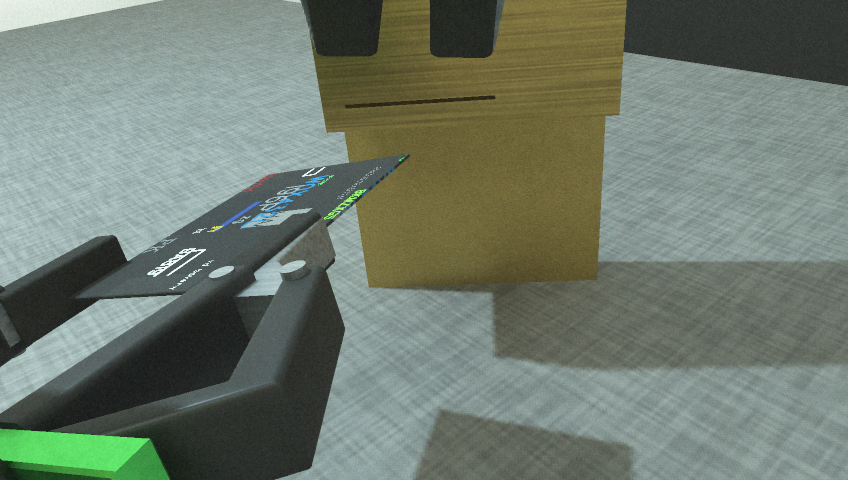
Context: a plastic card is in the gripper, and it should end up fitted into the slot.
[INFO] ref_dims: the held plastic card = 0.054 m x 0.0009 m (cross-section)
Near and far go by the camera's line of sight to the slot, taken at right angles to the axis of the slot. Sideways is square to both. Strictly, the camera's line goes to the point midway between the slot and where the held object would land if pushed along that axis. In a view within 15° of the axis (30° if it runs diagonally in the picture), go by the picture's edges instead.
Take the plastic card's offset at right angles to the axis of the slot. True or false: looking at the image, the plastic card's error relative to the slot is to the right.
False

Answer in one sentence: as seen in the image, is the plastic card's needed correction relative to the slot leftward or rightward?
Its needed correction is rightward.

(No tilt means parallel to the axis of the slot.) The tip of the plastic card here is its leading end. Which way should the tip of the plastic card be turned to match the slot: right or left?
Left

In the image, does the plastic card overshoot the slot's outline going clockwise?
No.

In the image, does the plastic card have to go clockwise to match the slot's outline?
Yes.

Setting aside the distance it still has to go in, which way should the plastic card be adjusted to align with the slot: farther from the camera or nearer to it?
Nearer
